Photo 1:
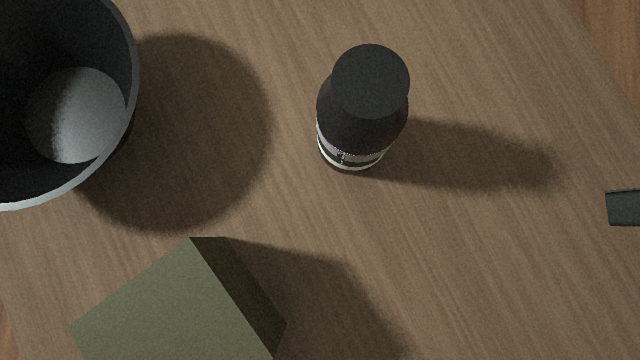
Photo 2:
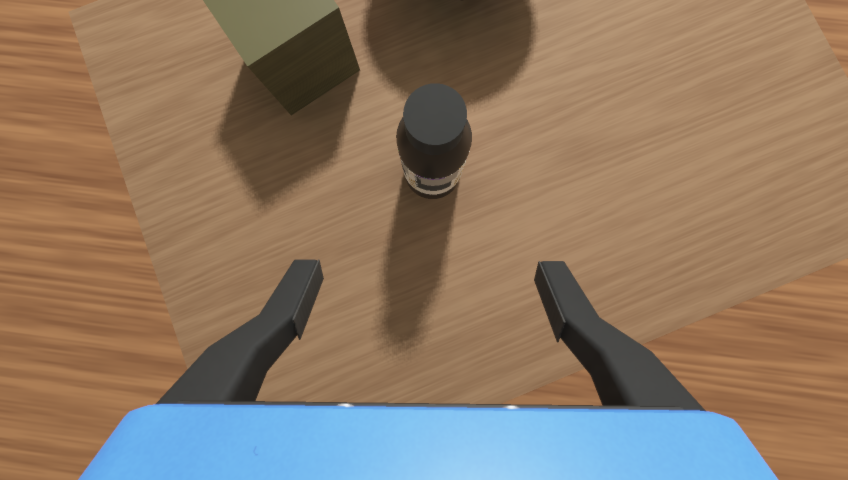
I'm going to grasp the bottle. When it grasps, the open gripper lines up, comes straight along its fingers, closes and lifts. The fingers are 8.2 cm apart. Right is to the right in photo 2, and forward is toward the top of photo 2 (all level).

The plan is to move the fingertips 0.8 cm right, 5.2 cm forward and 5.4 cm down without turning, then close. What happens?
It slips out as the fingers close.
